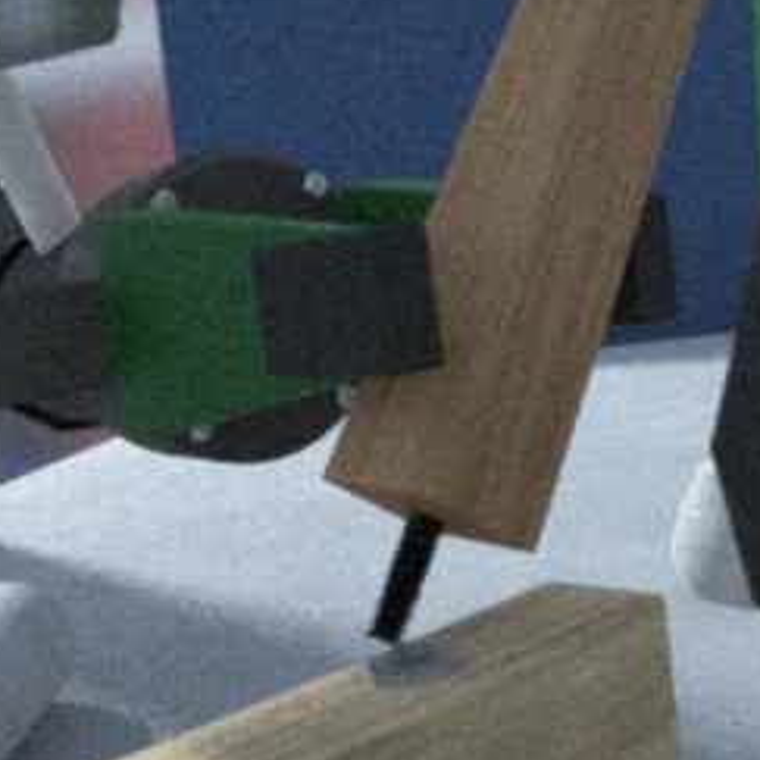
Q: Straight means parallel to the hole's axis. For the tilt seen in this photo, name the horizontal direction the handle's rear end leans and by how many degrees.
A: Right, 29°
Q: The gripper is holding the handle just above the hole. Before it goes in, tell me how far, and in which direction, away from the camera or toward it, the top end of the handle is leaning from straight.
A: 20 degrees, away from the camera
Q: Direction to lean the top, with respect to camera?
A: Toward the camera.
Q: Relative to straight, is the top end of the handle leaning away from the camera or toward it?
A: It leans 20 degrees away from the camera.
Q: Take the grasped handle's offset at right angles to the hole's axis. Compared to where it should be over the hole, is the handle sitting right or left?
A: left
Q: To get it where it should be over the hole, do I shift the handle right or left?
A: right
